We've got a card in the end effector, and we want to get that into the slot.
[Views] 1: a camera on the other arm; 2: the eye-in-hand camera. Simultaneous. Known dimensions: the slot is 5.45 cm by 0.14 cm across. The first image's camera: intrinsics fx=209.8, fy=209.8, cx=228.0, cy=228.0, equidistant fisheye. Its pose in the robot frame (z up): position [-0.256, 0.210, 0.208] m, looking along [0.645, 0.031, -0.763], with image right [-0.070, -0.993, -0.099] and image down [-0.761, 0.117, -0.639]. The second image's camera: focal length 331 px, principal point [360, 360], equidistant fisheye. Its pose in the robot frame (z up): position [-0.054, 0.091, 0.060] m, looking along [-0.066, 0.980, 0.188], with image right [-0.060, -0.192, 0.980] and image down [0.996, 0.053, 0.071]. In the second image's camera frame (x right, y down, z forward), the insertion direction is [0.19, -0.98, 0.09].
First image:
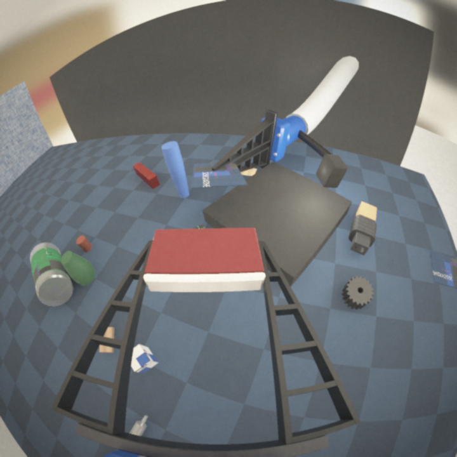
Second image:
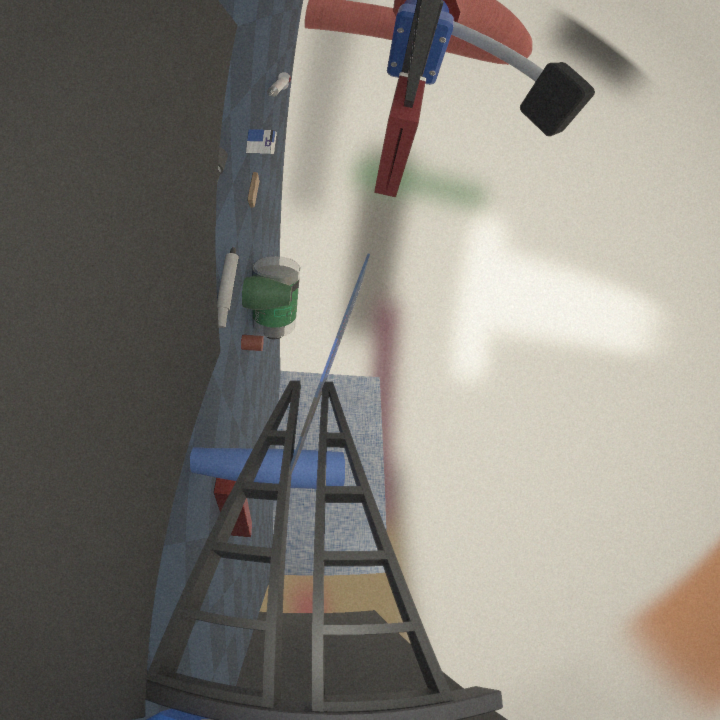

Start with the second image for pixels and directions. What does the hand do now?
Tilt the card's back end 9° right and 4° toward the camera, pivoting on its tip. Move the card 2.8 mm right and 11.4 mm away from the camera. Then slide it straight in.

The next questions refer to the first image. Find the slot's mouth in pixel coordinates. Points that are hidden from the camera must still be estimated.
[205, 236]

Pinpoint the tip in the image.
[219, 186]

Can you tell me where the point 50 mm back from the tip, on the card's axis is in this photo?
[216, 170]

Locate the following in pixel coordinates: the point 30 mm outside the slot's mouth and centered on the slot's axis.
[206, 209]

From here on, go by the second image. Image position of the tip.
[363, 274]

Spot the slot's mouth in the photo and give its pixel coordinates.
[393, 162]

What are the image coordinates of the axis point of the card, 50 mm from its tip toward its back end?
[320, 389]

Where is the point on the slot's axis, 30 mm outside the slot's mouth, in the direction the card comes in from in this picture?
[383, 207]

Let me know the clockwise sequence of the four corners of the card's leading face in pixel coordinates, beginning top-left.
[367, 254], [369, 255], [360, 288], [358, 288]

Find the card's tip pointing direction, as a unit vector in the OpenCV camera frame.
[0.34, -0.94, 0.03]

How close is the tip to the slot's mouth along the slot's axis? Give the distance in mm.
71.3 mm

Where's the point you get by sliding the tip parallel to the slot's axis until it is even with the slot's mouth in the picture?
[390, 147]

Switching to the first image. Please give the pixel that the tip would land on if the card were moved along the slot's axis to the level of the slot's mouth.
[222, 238]

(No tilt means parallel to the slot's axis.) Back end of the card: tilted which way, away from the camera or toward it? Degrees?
Away from the camera, 9°

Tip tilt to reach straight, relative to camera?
9° away from the camera.
